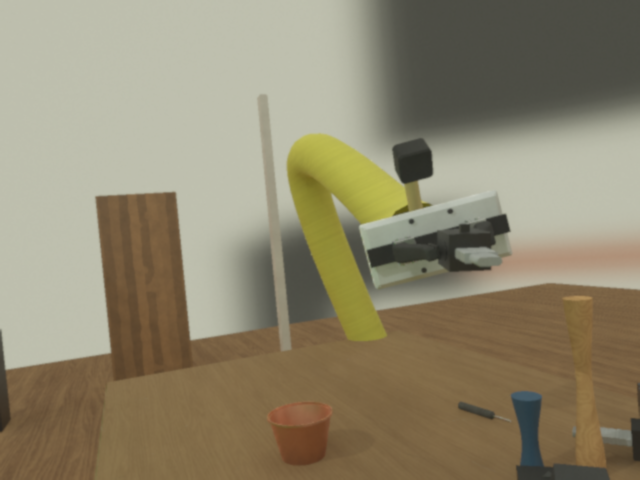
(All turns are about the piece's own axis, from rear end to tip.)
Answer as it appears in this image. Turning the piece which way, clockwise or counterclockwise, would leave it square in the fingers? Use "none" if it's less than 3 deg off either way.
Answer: Counterclockwise

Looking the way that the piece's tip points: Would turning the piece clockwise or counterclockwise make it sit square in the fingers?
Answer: Clockwise

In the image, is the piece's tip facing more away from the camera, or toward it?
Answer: Toward

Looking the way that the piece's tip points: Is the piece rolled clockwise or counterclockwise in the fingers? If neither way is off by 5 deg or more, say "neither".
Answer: Counterclockwise

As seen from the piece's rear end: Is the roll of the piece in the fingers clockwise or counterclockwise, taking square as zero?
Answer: Counterclockwise
